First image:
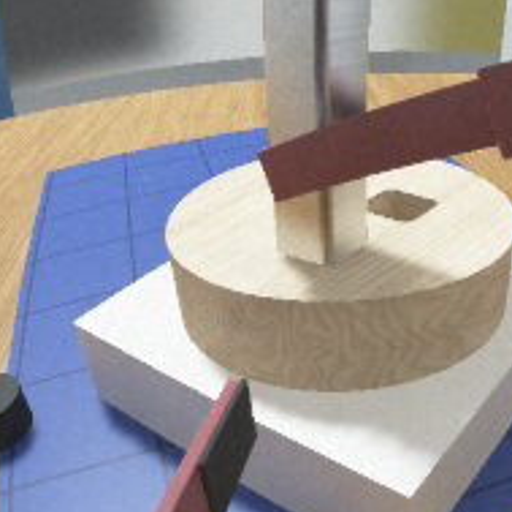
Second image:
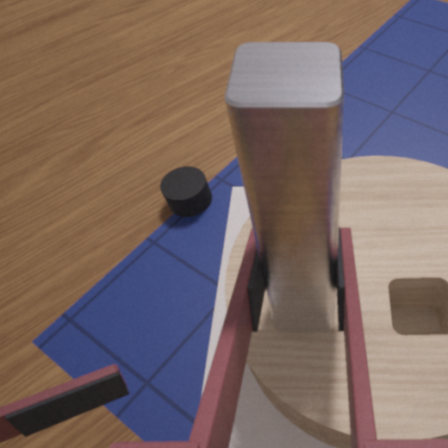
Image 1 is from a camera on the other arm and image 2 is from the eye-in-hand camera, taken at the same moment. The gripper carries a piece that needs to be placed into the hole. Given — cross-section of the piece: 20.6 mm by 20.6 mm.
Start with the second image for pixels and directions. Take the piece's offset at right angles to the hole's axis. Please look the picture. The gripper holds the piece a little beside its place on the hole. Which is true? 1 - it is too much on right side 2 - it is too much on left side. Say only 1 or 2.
2

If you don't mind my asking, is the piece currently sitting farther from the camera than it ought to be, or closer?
closer

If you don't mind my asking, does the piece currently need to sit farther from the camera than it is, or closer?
farther

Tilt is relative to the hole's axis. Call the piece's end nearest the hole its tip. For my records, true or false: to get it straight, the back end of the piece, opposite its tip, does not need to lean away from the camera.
True
